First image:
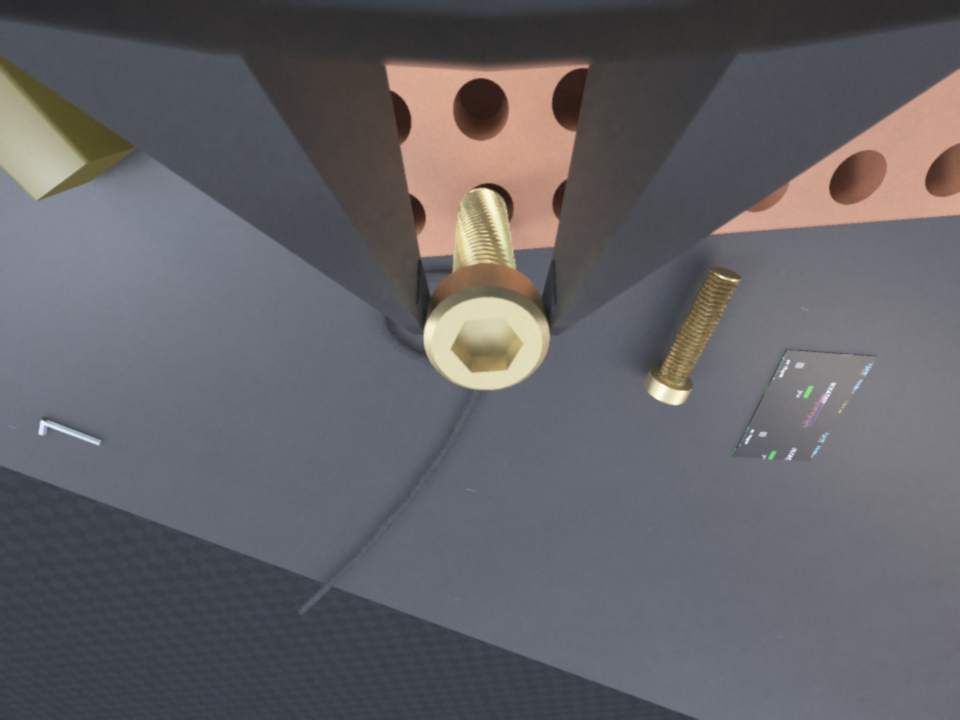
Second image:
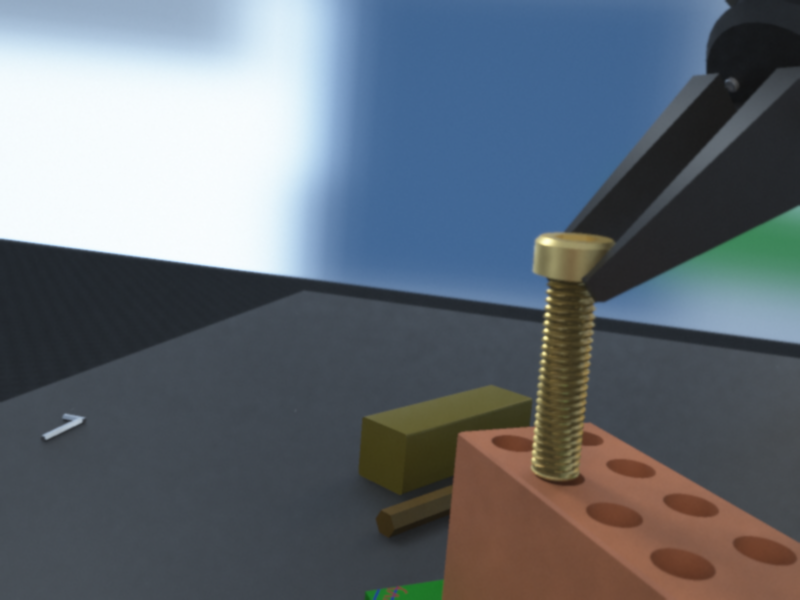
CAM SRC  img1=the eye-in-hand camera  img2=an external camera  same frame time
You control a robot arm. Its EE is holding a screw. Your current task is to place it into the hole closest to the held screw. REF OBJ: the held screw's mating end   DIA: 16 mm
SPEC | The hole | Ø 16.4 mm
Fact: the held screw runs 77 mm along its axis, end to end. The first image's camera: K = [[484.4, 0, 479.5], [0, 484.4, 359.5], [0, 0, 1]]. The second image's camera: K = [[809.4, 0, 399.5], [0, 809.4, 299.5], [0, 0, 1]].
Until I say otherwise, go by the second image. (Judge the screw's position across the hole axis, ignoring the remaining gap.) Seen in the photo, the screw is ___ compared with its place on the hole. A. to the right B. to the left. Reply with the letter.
B
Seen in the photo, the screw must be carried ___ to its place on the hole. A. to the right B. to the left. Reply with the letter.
A
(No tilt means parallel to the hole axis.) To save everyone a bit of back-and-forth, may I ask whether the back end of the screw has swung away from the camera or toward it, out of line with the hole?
Toward
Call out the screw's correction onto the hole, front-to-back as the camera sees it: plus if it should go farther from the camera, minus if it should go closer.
-1.4 mm
